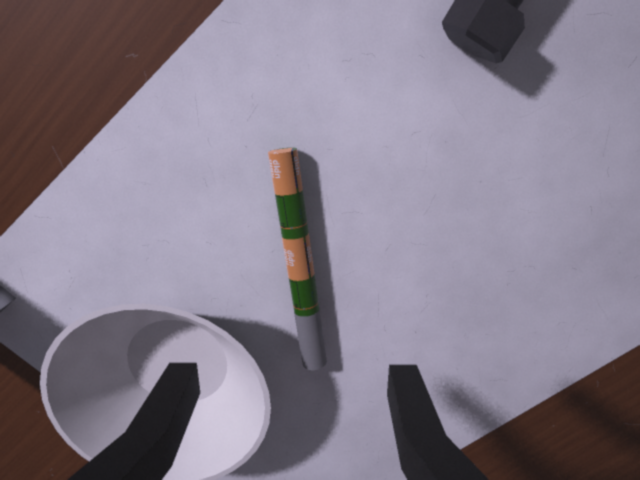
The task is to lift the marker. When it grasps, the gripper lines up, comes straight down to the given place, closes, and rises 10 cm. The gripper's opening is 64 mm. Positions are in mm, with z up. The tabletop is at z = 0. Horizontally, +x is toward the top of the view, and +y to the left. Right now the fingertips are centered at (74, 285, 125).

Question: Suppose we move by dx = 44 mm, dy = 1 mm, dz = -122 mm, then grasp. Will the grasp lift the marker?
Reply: Yes.
